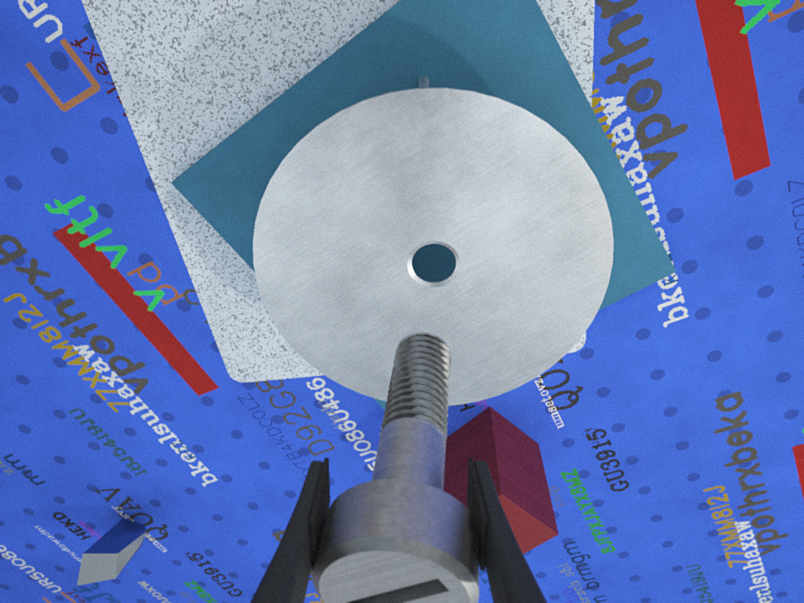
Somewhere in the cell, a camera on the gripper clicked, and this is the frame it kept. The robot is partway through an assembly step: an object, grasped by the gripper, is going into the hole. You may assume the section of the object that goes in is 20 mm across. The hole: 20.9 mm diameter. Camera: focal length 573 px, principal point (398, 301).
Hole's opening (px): (433, 264)
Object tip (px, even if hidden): (423, 353)
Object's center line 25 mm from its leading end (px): (417, 401)
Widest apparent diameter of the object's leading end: 51 px
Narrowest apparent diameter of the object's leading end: 40 px
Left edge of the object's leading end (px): (398, 352)
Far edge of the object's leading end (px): (423, 373)
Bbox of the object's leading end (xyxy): [398, 332, 448, 373]
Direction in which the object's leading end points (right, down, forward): [0.11, -0.54, 0.84]
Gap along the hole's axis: 75.4 mm
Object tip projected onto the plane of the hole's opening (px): (424, 254)
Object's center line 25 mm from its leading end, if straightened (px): (422, 401)
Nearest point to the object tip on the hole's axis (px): (435, 365)

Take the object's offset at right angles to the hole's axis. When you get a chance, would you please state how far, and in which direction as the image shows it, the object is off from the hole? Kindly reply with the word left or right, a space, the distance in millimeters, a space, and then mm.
left 4.3 mm

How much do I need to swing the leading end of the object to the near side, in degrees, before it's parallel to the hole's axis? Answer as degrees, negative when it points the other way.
-0.3

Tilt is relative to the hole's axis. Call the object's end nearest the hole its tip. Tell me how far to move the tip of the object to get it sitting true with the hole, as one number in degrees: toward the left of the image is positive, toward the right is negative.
3.9°

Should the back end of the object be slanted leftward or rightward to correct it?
It should be slanted rightward.

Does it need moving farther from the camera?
Yes.

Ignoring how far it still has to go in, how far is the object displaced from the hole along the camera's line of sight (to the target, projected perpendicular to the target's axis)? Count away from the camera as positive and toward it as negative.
-5.4 mm
